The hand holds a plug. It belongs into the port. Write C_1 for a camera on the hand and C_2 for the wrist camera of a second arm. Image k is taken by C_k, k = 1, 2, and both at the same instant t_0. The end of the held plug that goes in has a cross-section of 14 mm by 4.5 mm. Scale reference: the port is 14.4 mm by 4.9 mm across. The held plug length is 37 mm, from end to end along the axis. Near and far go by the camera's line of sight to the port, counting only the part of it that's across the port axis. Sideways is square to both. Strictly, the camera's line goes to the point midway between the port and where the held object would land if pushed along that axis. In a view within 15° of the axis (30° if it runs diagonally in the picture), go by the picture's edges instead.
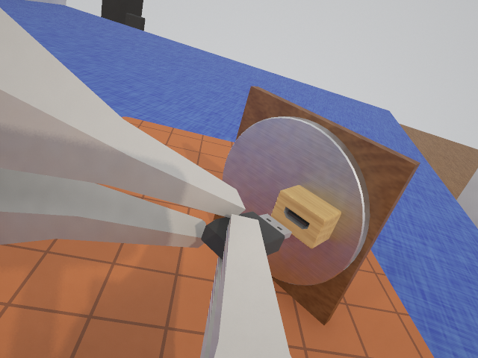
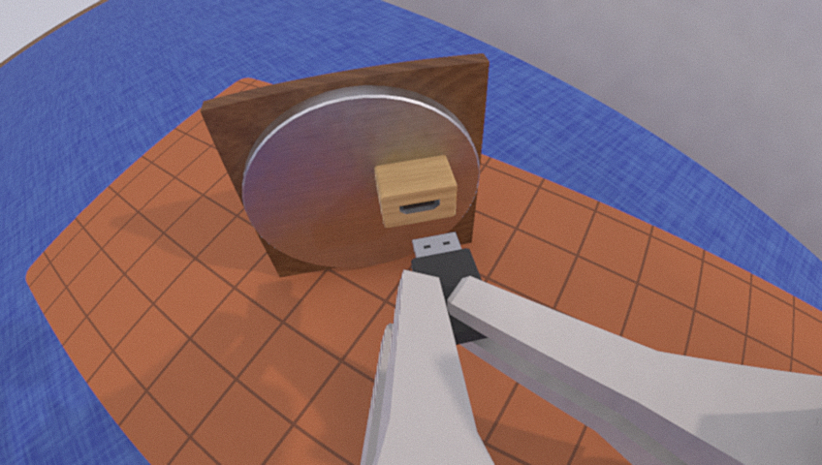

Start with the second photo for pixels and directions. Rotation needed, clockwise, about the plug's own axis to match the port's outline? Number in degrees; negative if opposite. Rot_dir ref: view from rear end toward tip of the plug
0

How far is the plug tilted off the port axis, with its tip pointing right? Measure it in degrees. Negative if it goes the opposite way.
-1

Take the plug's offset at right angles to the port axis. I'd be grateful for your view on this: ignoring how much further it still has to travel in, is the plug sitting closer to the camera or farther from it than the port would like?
closer

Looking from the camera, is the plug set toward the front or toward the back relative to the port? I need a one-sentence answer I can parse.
It is set toward the front.

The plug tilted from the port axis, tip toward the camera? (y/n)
no

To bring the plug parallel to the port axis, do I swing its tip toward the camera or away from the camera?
toward

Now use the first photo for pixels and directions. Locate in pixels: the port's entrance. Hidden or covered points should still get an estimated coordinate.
[295, 219]

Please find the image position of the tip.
[277, 226]

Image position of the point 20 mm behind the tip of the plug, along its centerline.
[248, 235]

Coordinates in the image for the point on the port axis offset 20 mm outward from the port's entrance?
[269, 230]

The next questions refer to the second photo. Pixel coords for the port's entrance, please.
[419, 207]

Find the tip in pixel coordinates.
[433, 240]

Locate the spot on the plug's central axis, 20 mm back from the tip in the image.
[449, 288]

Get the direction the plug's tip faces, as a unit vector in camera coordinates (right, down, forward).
[-0.19, -0.69, 0.70]

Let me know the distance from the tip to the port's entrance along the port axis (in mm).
16.5

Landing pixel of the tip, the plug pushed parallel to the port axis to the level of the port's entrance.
[423, 203]

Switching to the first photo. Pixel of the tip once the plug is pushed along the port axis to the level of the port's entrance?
[299, 217]

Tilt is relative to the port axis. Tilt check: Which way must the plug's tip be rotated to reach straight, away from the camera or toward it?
The tip must be rotated 6° toward the camera.

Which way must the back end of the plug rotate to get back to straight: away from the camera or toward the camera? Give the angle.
Away from the camera, 6°

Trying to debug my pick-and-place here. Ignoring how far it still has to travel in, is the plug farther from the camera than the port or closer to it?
Closer

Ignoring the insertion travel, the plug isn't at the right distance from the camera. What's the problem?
It's too close to the camera.
